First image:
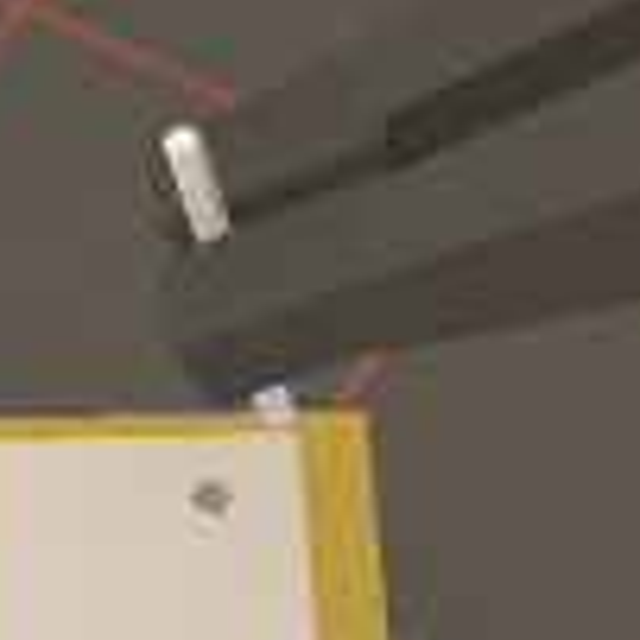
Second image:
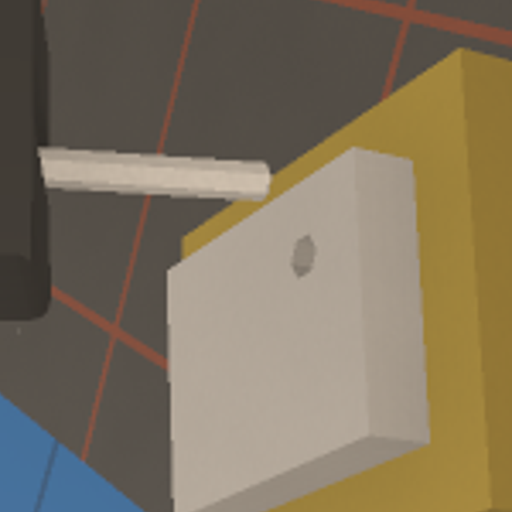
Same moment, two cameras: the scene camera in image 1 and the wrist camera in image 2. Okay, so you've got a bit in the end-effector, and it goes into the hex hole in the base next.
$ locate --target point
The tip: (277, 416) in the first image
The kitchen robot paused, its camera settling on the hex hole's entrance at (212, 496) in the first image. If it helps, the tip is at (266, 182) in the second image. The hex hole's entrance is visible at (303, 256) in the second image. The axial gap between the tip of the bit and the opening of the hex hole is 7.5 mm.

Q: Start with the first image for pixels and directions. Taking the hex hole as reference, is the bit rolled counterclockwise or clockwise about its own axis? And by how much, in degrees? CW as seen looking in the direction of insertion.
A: Unclear from this view: probably between 11.0° clockwise and 27.0° counterclockwise. I'd look again from closer, or from another side.
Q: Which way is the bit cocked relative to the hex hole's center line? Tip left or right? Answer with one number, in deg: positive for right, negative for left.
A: 14.1
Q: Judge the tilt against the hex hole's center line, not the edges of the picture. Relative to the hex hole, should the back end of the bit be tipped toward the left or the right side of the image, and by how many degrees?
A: Toward the right side, 14.1 degrees
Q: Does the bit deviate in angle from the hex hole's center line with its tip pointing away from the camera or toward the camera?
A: away
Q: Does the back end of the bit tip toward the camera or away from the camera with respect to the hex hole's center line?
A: toward
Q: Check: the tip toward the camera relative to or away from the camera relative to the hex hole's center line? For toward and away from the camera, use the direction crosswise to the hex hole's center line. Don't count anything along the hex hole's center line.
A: away
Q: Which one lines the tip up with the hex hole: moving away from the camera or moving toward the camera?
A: toward
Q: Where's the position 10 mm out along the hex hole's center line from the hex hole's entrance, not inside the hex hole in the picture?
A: (216, 430)
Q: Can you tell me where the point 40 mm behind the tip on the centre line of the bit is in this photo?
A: (183, 147)
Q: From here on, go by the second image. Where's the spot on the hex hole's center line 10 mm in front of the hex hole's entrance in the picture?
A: (206, 238)
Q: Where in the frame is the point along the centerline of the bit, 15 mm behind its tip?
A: (93, 170)
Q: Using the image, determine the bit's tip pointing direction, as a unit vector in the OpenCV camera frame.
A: [0.97, 0.01, 0.25]
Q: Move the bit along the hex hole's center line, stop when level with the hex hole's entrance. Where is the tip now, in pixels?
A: (339, 197)
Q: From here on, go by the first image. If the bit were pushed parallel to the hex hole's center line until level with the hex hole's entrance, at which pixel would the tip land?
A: (273, 466)
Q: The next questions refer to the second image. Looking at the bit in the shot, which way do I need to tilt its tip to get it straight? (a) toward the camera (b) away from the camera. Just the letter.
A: b
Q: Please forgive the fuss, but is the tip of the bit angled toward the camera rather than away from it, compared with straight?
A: Yes
